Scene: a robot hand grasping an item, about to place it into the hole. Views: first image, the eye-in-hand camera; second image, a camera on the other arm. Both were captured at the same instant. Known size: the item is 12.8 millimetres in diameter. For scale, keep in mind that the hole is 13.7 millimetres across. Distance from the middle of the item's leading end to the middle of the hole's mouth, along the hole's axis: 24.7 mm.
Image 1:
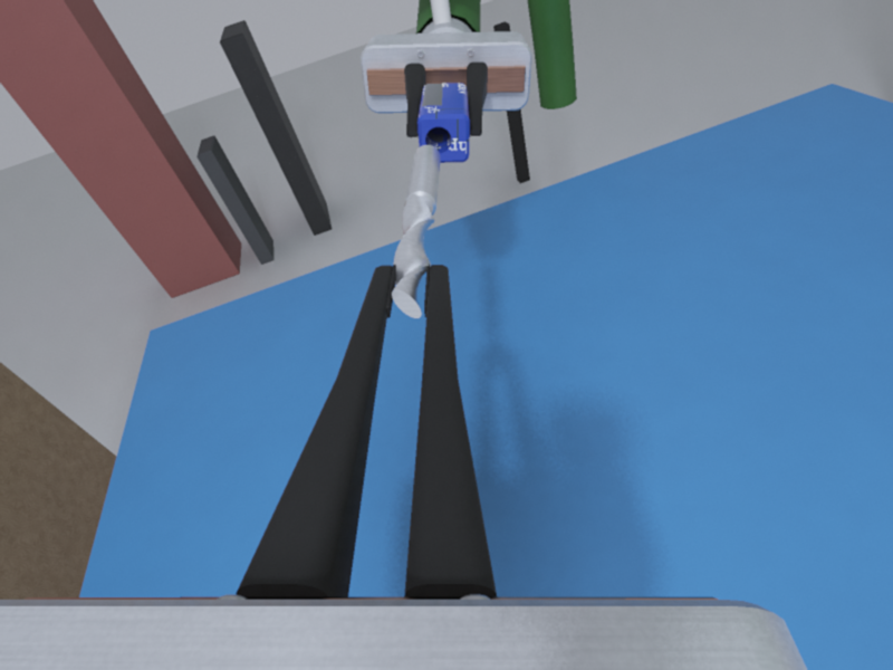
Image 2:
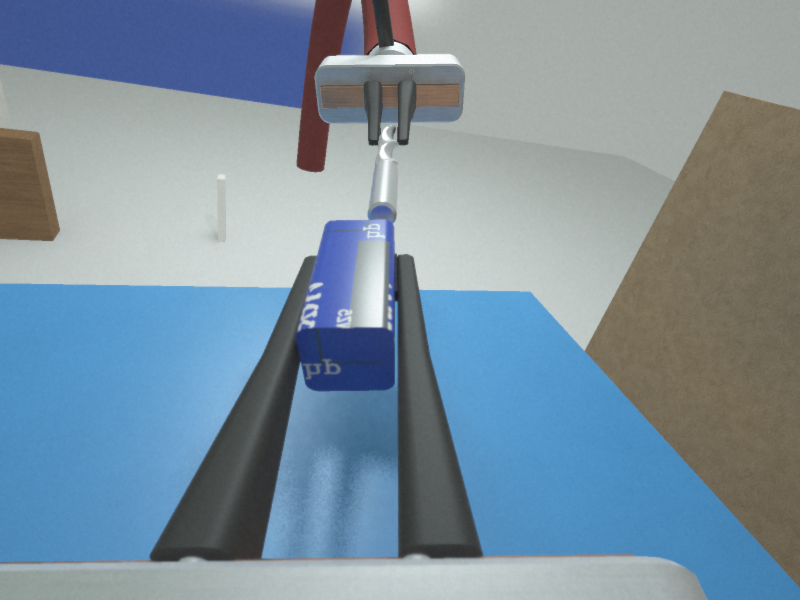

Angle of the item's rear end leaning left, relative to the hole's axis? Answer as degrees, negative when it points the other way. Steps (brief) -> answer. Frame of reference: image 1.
Leading end at x=427, y=157
50 mm back along its center line: x=420, y=204
If it were straight, that would be at x=422, y=202
The difference has a component of 1.7 px left
At about 2.47 px/mm, that's 1.7 / 2.47 = 0.7 mm
Its rear end leans asin(0.7 / 50) = 1° that way, so its leading end points right
So: 1

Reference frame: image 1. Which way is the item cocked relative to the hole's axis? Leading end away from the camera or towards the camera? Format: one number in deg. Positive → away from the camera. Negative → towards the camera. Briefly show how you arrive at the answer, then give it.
Leading end at x=427, y=157
50 mm back along its center line: x=420, y=204
If it were straight, that would be at x=422, y=202
The difference has a component of 1.7 px away from the camera
At about 2.3 px/mm, that's 1.7 / 2.3 = 0.7 mm
Its rear end leans asin(0.7 / 50) = 1° that way, so its leading end points towards the camera
So: -1
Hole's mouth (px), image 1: x=438, y=140
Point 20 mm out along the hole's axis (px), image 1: x=437, y=154
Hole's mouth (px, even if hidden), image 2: x=368, y=246
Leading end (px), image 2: x=381, y=216
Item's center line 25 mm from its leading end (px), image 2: x=384, y=192
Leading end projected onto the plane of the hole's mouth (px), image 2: x=380, y=245
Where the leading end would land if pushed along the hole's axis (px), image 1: x=429, y=139

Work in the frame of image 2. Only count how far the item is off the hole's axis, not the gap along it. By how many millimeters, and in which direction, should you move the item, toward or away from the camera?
0.8 mm away from the camera

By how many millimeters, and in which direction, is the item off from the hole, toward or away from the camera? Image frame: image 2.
0.8 mm toward the camera
